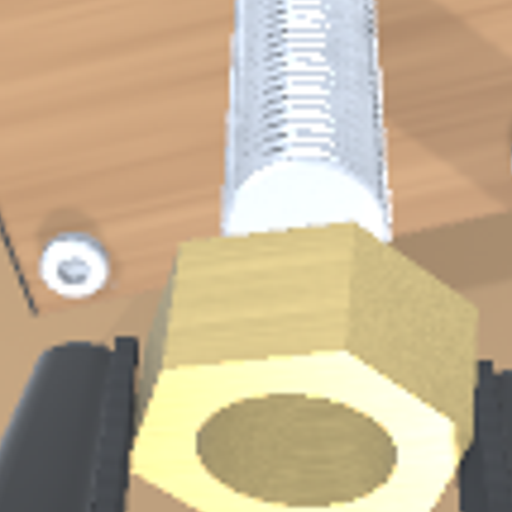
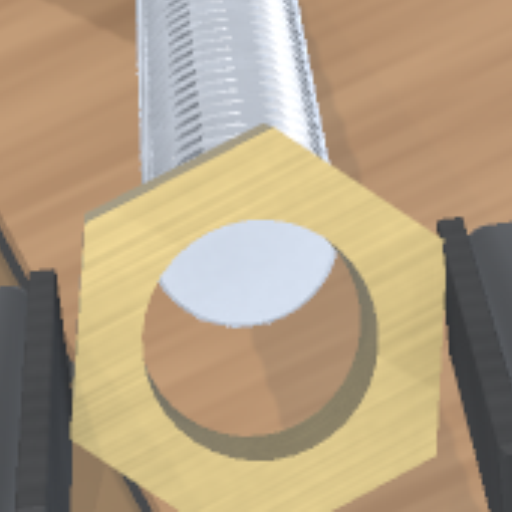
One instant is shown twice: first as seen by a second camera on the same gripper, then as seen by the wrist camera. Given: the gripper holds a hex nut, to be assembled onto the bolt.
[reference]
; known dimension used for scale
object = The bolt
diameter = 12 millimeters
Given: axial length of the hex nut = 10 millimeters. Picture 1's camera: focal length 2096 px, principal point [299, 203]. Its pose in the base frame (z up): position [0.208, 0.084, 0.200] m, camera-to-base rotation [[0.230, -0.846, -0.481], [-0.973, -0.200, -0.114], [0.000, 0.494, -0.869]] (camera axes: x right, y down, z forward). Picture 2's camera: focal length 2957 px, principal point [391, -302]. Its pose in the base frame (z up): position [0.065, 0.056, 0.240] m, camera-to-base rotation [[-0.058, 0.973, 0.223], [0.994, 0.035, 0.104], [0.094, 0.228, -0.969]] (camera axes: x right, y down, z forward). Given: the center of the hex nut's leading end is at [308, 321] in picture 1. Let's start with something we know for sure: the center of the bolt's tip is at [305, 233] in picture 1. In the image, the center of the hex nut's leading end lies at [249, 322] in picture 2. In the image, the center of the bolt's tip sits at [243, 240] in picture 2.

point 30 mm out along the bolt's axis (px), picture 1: [307, 499]
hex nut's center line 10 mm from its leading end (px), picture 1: [296, 449]
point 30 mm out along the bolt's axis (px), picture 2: [270, 483]
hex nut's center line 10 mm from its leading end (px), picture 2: [260, 339]
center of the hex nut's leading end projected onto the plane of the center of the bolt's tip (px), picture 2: [240, 240]
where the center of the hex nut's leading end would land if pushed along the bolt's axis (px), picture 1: [307, 233]
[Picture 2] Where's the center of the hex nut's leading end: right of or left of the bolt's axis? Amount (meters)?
0.000 m
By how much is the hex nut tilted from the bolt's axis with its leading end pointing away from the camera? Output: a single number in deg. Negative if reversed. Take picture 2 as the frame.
20
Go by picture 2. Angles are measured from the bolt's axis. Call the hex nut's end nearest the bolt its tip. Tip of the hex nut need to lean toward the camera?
Yes
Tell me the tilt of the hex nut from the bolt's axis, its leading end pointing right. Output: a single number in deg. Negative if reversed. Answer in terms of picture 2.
-3
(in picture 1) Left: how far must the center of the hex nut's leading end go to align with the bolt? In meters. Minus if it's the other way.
0.000
